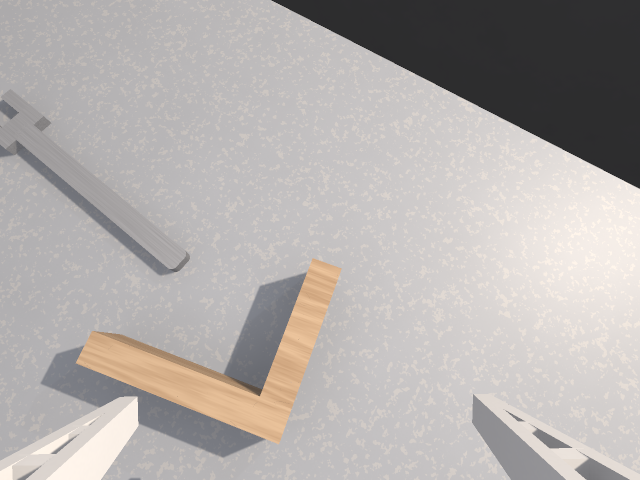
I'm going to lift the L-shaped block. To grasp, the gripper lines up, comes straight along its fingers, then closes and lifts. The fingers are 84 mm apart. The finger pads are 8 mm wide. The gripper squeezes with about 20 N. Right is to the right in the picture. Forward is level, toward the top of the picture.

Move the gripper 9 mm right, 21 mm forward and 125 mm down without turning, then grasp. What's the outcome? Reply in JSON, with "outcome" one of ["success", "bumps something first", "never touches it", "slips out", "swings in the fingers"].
{"outcome": "success"}

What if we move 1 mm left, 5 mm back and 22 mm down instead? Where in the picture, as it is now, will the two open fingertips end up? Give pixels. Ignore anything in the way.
(162, 421) and (442, 418)

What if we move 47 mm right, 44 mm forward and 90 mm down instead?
(319, 292) and (486, 292)

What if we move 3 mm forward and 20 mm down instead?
(165, 393) and (446, 391)

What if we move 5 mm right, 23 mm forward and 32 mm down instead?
(198, 327) and (443, 326)

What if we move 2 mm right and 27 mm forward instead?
(159, 303) and (471, 303)

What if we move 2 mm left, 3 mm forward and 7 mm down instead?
(140, 395) and (453, 393)
